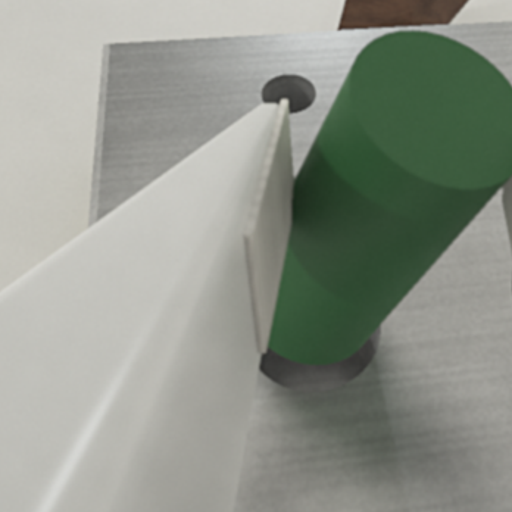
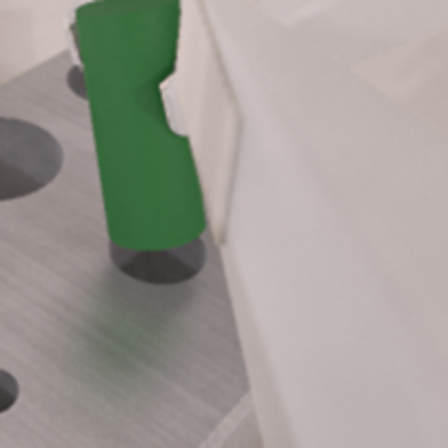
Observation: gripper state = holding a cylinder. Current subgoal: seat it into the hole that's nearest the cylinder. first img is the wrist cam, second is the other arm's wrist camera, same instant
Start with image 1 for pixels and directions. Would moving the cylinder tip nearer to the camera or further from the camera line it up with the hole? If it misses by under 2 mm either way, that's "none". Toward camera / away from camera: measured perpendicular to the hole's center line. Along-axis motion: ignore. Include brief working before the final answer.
Image 1: lower end at [311, 299], hole at [313, 328]
Image 2: lower end at [156, 227], hole at [157, 249]
Let g be the gap along the axis, d the offset away from image 1's camera, and s the offset to the right in image 1
s ≈ -0.2 mm
In image 1 it looks 4.3 mm out along the axis: 0.46 g + 0.89 d = 4.3
In image 2 it looks 4.5 mm out along the axis: 0.75 g - 0.53 d + 0.39 s = 4.5
Solving: g = 7.0 mm, d = 1.2 mm
Final answer: none
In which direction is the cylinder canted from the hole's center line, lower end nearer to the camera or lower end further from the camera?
further
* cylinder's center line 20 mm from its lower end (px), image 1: [355, 234]
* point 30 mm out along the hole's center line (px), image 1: [309, 215]
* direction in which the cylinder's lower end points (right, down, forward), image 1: [-0.37, 0.52, 0.77]
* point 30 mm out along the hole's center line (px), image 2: [167, 132]
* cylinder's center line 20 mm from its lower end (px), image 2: [144, 136]
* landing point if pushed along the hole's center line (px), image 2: [154, 252]
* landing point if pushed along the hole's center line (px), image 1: [311, 321]
